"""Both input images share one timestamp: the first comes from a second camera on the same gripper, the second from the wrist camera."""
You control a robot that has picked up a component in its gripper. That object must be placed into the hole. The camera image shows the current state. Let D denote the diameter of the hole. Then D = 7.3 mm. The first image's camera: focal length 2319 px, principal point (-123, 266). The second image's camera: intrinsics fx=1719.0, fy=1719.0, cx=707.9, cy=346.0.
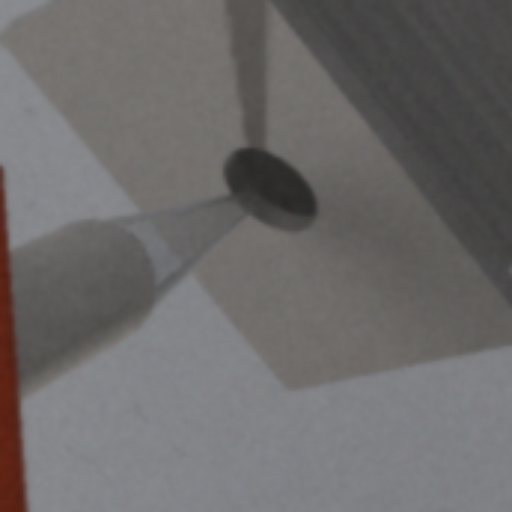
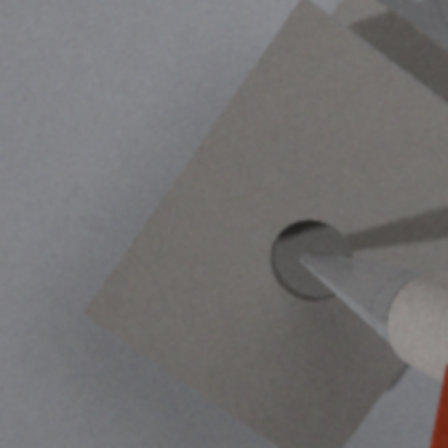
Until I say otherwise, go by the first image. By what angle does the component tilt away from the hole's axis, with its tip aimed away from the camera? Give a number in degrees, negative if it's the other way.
33
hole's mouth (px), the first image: (270, 190)
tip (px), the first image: (249, 200)
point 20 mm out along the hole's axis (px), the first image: (103, 388)
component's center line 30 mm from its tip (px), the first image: (57, 302)
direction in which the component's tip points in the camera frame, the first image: [0.49, -0.21, 0.84]
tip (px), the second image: (307, 257)
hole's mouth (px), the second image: (311, 260)
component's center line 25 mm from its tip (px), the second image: (434, 320)
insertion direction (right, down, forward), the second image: [-0.01, -0.26, 0.97]
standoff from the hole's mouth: 2 mm
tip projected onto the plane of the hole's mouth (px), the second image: (311, 253)
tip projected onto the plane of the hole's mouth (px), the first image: (261, 185)
